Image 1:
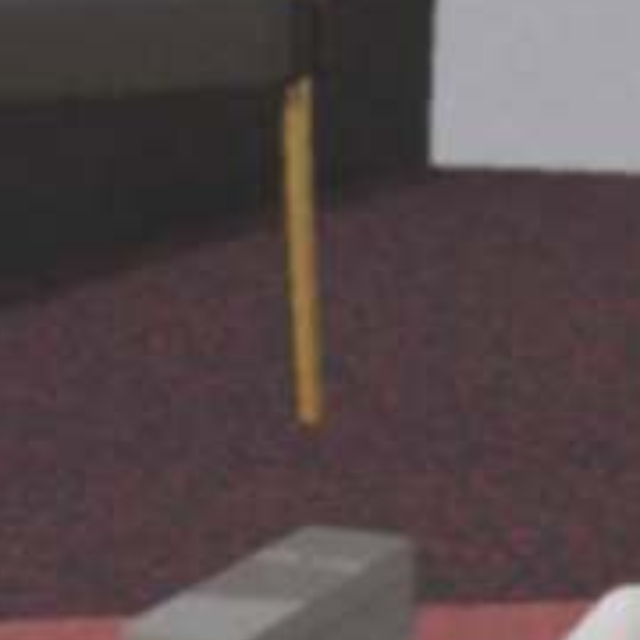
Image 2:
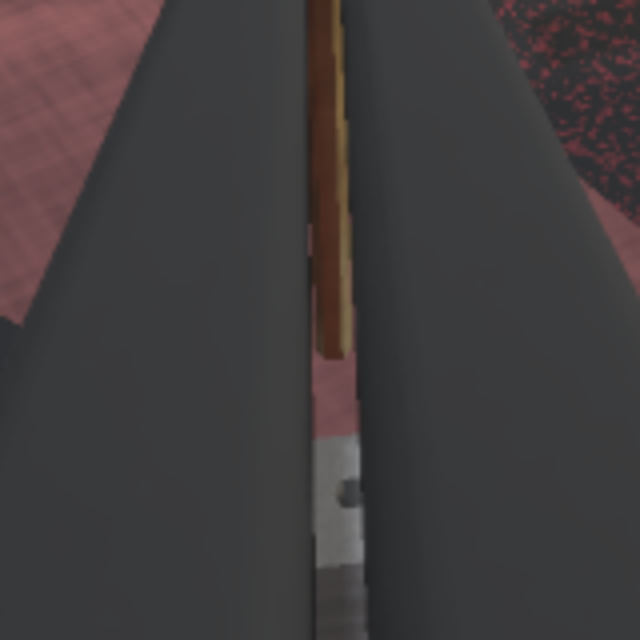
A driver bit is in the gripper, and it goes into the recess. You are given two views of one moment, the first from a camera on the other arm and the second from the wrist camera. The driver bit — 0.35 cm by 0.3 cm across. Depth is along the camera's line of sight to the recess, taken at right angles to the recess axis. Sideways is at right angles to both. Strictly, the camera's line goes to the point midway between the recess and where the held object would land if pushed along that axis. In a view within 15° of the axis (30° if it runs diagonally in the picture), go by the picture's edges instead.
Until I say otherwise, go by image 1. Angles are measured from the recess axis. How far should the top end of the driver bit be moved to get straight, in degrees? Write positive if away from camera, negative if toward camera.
+4°
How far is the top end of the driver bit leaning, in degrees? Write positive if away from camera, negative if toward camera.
-4°
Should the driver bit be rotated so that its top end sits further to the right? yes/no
yes
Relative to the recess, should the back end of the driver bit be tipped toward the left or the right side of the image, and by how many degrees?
Toward the right side, 3 degrees
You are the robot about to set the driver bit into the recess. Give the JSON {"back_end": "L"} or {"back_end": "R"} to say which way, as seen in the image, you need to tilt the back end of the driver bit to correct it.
{"back_end": "R"}
